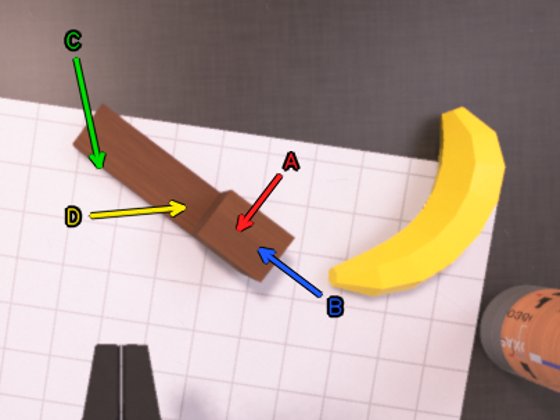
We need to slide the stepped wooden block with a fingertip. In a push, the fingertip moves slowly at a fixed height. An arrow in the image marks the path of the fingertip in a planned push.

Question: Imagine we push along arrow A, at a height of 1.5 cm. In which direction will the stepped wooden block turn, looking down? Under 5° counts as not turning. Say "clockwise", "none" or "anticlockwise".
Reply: clockwise
